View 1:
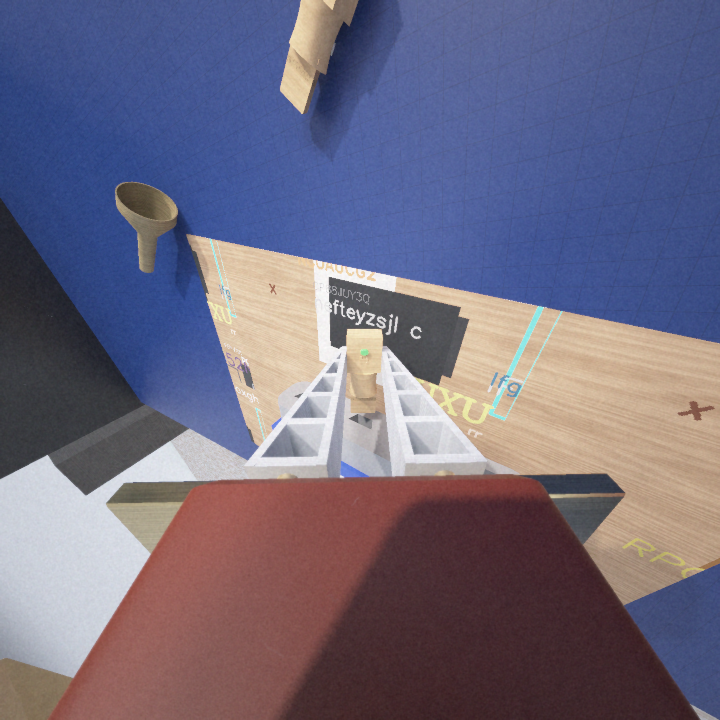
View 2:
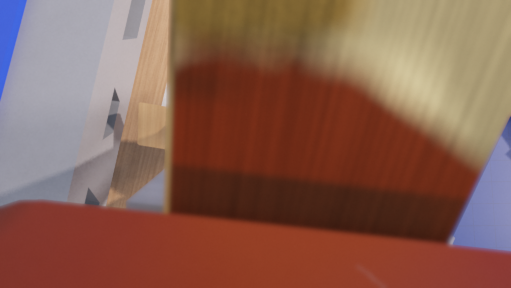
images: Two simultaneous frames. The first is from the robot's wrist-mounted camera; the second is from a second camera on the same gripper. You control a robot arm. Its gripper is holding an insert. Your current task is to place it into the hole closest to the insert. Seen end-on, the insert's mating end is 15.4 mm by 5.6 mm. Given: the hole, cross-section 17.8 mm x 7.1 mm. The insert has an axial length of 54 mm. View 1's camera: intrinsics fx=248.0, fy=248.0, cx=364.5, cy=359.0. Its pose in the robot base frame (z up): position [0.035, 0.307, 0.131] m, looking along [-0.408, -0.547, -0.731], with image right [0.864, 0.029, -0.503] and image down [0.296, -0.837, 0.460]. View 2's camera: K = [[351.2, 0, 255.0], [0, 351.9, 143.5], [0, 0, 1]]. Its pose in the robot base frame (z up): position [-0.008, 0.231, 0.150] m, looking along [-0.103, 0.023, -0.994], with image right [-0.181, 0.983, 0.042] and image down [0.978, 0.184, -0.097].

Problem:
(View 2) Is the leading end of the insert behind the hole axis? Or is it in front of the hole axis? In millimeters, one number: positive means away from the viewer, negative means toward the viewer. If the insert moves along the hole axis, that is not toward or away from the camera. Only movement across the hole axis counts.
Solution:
0.0

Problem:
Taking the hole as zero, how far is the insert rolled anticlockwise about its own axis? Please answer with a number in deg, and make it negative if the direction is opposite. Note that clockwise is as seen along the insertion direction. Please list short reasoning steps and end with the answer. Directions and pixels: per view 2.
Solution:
Across its leading end, its midline runs from [139, 139] to [141, 101]
Matched to the hole, that would run from [136, 141] to [144, 100]
So it's rolled about 31° anticlockwise
Answer: 31

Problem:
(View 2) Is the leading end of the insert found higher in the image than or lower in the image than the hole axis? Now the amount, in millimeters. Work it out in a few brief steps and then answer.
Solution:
Leading end at [140, 120], hole at [112, 115]
Gap along the axis ≈ 9.5 mm
Pushed straight in, it lands at [112, 115]
Its miss has a component of 0.3 px toward the bottom of the picture
Scale that way ≈ 2.97 px/mm
Offset = 0.3 / 2.97 = 0.1 mm
Answer: 0.1 mm lower
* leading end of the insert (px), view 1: [362, 410]
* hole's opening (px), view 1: [362, 420]
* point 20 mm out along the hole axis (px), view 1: [363, 397]
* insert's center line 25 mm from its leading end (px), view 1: [363, 377]
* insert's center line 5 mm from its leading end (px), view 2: [155, 123]
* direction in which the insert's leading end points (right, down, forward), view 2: [-0.99, -0.16, -0.06]
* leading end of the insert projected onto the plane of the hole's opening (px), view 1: [362, 420]
